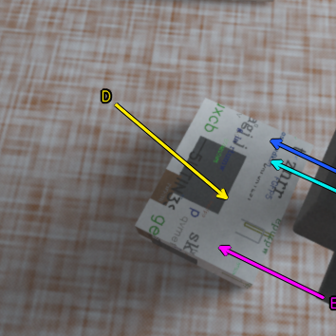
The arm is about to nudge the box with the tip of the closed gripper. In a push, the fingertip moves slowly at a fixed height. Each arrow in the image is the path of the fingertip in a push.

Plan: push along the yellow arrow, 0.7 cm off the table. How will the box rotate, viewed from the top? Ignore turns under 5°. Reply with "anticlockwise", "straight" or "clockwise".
straight
